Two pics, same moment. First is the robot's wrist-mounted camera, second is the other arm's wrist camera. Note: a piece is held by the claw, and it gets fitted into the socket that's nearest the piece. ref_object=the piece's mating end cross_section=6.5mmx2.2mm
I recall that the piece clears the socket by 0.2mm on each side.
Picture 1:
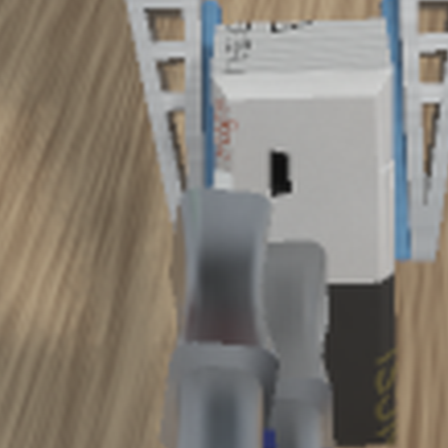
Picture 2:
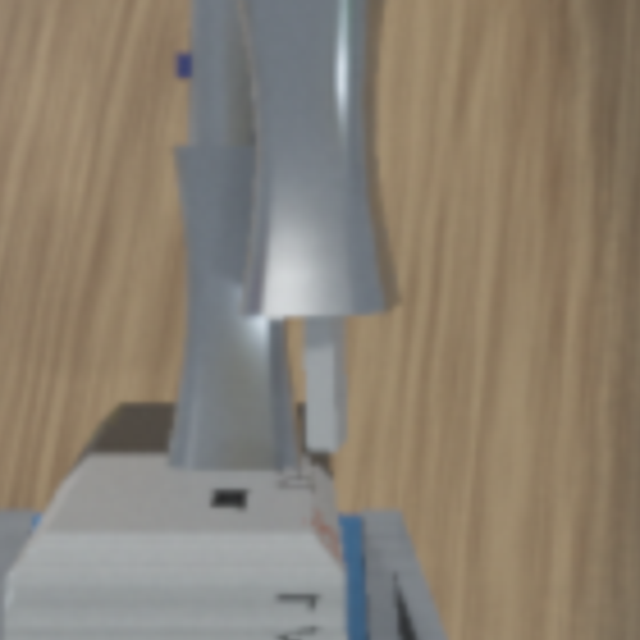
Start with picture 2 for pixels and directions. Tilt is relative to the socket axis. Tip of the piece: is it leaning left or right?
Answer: Right.
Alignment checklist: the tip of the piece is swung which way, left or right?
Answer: right
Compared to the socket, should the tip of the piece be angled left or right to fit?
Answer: Left.
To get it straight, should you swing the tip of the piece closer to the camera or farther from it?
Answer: farther
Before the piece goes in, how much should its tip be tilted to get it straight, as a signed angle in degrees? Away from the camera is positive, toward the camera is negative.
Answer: +3°
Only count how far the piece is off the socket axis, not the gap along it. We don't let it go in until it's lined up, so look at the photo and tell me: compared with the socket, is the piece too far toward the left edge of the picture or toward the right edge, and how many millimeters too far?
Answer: Toward the right edge, 7.4 mm
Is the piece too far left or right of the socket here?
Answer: right
